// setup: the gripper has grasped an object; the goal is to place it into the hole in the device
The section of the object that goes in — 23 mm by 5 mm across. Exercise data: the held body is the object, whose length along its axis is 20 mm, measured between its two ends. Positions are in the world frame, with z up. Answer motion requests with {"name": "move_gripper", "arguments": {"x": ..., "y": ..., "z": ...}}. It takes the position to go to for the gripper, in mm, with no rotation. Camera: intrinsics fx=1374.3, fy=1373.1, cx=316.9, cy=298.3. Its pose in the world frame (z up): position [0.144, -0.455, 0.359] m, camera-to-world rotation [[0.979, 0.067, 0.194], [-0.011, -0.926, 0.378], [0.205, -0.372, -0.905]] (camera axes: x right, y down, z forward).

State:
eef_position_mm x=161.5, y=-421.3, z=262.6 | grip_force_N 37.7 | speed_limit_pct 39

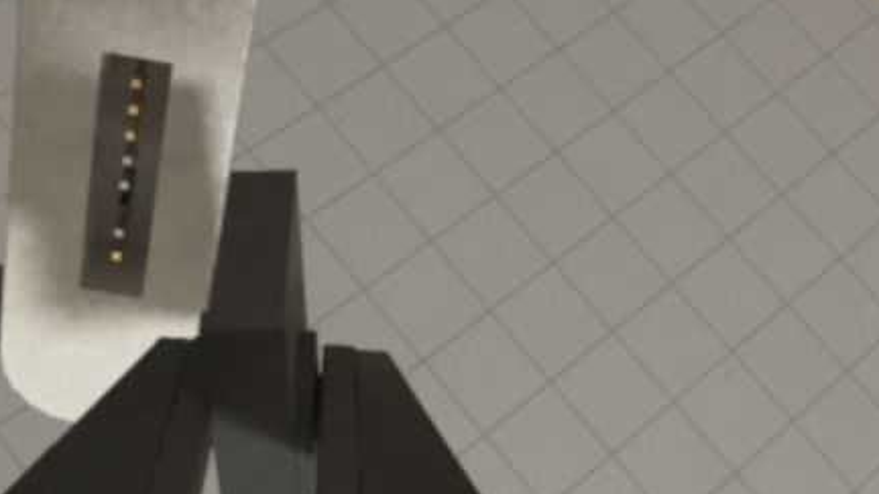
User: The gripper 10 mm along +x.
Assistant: {"name": "move_gripper", "arguments": {"x": 171.5, "y": -421.3, "z": 262.6}}

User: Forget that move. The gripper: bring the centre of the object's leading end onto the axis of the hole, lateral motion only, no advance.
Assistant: {"name": "move_gripper", "arguments": {"x": 147.8, "y": -419.1, "z": 262.3}}
